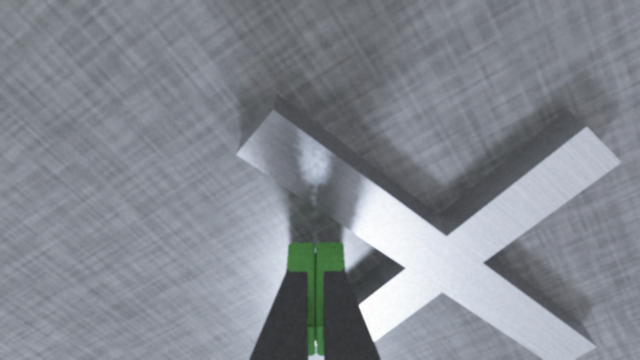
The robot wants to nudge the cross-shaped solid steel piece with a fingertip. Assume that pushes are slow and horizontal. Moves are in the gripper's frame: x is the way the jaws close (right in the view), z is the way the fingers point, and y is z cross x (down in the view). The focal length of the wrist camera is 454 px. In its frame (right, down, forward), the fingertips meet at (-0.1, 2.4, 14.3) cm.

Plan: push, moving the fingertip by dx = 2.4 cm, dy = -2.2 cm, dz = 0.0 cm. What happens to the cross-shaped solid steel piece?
It slides, and turns clockwise by about 20° (seen from above).
